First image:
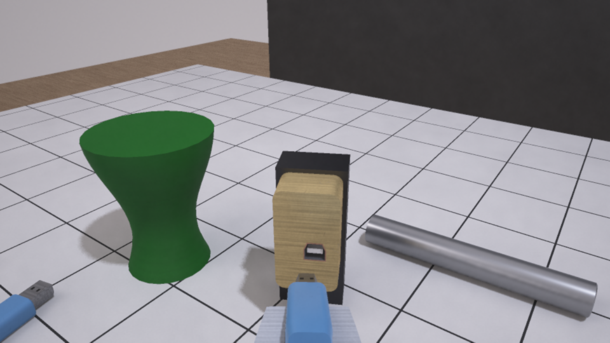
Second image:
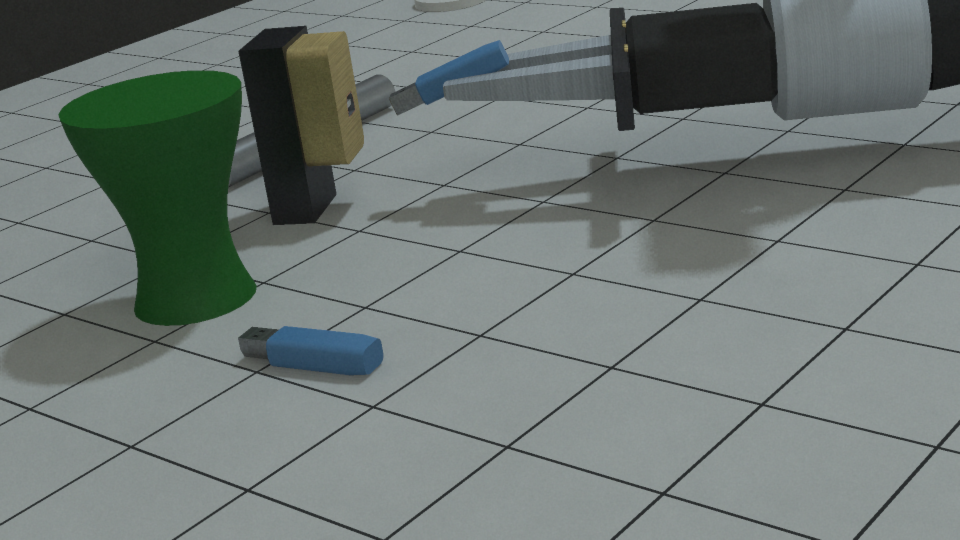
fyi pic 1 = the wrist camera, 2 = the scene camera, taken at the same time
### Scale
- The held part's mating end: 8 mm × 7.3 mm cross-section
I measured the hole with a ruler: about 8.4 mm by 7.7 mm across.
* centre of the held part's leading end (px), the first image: [306, 282]
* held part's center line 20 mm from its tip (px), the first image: [307, 305]
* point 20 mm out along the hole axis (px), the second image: [400, 100]
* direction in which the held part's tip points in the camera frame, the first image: [-0.02, -0.11, 0.99]
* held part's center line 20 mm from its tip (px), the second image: [440, 82]
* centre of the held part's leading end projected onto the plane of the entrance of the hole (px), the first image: [312, 254]

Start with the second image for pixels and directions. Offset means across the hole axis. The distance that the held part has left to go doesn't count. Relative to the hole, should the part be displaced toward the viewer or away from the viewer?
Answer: Away from the viewer

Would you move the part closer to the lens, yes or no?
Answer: No
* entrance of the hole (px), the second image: [350, 103]
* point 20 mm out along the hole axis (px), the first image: [308, 285]
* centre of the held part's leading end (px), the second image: [393, 104]
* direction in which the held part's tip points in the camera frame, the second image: [-0.89, 0.40, 0.21]
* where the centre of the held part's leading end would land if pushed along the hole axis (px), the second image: [350, 107]
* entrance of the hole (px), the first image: [314, 252]
